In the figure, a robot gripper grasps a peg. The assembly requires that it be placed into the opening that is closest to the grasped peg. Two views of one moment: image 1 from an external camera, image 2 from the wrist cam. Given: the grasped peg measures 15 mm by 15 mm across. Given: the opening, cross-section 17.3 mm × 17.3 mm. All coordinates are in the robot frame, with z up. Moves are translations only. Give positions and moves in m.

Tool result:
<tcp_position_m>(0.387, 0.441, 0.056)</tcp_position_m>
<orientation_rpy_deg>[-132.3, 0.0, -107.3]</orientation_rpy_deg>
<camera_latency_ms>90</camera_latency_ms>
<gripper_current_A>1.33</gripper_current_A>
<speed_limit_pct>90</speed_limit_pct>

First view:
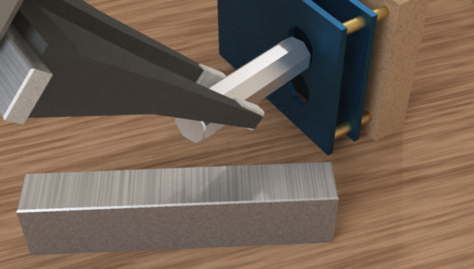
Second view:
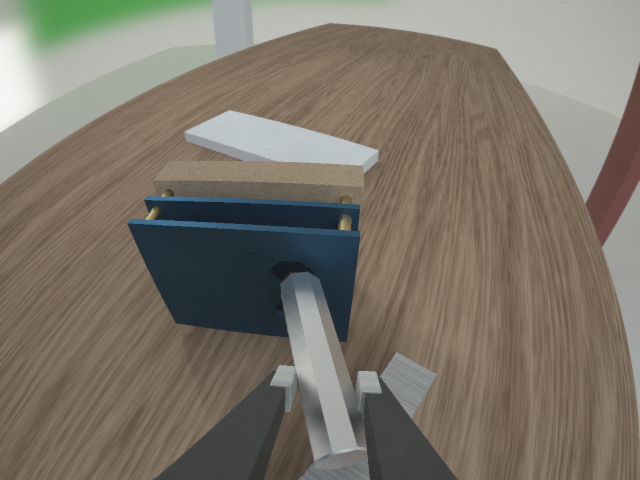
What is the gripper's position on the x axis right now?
0.387 m
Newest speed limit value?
90%
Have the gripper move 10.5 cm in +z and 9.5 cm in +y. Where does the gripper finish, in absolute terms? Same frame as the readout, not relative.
(0.387, 0.536, 0.161)
